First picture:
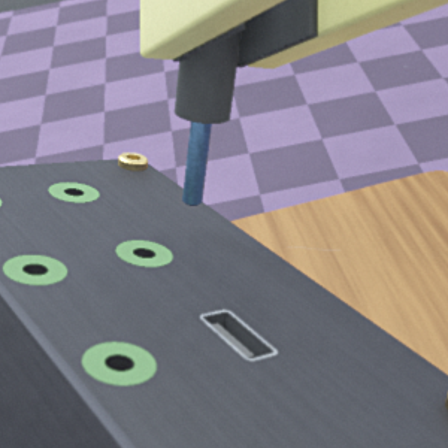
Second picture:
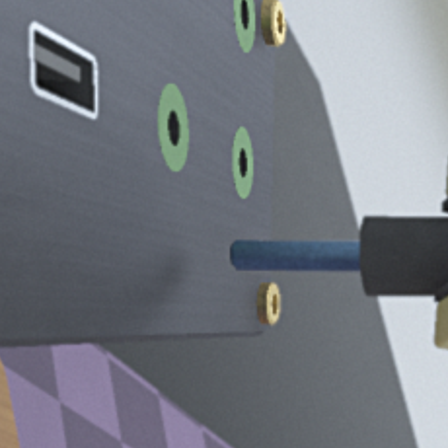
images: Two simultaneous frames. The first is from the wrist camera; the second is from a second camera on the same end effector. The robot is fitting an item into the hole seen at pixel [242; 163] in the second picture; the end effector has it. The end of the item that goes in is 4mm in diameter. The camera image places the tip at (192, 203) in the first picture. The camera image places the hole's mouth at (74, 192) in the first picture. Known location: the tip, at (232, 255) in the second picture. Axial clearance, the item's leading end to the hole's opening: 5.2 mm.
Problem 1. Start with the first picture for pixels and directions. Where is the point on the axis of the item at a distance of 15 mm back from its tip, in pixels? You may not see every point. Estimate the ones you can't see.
(200, 130)
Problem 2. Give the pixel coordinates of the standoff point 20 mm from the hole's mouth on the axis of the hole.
(84, 97)
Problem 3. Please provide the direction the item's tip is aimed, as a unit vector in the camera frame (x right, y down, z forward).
[-0.12, 0.90, 0.43]
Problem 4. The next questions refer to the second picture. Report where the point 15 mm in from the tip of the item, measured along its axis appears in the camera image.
(344, 256)
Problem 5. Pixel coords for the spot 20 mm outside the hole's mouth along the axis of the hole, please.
(374, 172)
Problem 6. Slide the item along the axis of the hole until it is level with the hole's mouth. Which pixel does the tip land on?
(194, 252)
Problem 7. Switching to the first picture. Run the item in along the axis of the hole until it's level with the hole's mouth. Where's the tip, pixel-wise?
(187, 227)
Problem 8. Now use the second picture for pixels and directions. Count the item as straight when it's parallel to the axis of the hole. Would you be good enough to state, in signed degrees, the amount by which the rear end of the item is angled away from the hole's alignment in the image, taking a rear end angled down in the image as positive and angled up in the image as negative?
-4°
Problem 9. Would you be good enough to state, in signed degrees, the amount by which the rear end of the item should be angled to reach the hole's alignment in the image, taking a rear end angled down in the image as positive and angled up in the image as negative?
+4°
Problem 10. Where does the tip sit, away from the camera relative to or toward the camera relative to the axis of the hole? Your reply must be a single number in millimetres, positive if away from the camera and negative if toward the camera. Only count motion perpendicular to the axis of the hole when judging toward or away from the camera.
-22.0
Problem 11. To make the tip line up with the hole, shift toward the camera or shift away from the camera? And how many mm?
Away, 22.0 mm
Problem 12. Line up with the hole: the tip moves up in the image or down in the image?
Up
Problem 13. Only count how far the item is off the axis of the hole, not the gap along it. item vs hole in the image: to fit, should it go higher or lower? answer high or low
high
